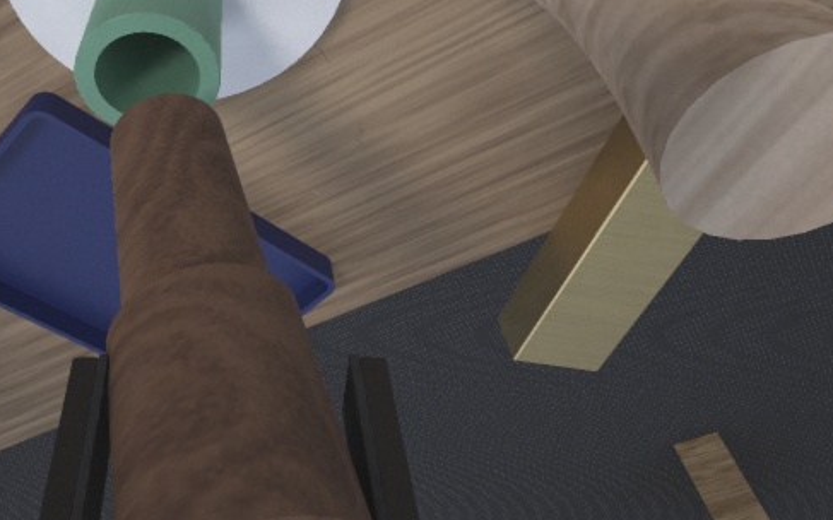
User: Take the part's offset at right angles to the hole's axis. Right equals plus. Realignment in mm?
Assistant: -6.4 mm

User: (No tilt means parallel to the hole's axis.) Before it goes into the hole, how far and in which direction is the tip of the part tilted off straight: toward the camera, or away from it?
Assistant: 4.6° away from the camera

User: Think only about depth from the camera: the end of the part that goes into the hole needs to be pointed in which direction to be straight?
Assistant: Toward the camera

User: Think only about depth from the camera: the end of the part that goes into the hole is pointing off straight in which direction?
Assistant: Away from the camera

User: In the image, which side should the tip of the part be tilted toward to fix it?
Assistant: Right

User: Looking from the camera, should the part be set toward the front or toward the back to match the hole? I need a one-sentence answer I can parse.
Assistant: It should be set toward the front.

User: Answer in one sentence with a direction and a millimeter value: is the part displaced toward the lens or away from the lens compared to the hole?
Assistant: It is displaced 3.1 mm away from the lens.

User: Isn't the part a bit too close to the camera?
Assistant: No
